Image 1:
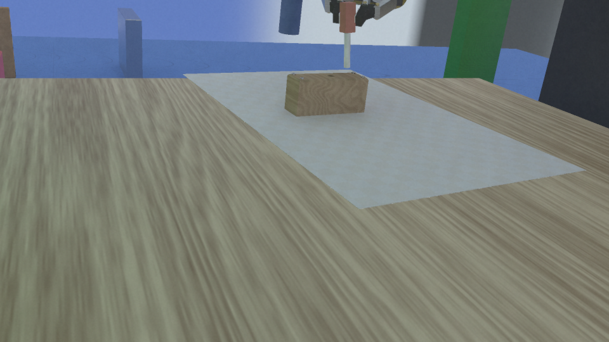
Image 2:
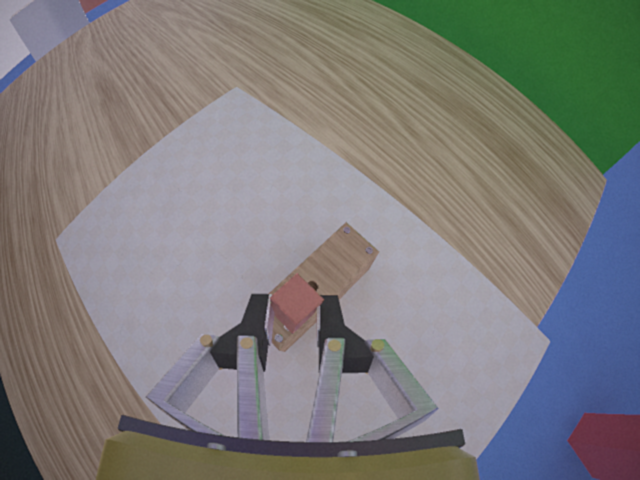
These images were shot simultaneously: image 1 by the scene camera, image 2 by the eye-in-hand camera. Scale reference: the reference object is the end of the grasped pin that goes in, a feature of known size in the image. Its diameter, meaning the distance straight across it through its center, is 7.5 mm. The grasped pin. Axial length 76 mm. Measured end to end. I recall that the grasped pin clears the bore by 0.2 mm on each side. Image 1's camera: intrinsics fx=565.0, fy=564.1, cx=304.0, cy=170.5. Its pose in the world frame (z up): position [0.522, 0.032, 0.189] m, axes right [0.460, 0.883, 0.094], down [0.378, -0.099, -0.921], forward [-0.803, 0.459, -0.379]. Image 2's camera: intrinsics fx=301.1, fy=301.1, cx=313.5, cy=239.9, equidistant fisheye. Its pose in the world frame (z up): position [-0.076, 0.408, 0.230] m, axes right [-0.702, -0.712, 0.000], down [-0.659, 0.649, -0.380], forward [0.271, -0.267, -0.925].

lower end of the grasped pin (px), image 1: (346, 67)
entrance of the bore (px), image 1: (330, 75)
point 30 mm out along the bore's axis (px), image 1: (333, 50)
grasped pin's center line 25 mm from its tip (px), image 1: (347, 46)
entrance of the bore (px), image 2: (311, 286)
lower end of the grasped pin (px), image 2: (289, 324)
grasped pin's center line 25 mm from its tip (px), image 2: (291, 318)
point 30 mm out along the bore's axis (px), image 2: (311, 274)
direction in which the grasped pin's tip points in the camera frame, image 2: [-0.11, 0.39, 0.91]
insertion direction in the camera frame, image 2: [0.00, 0.38, 0.93]
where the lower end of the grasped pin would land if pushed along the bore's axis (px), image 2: (290, 325)
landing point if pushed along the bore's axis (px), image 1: (346, 73)
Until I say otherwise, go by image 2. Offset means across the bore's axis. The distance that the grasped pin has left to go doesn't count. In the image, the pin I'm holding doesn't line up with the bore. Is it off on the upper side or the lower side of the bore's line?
lower
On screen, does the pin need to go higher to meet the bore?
Yes
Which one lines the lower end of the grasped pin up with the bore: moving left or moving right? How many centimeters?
1.28 cm right
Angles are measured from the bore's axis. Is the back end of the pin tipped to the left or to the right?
right
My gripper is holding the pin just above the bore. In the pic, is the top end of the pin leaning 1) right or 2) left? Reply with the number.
1
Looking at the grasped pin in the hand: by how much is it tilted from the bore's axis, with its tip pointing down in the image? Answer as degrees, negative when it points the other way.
1
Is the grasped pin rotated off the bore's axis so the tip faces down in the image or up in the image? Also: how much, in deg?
1° down
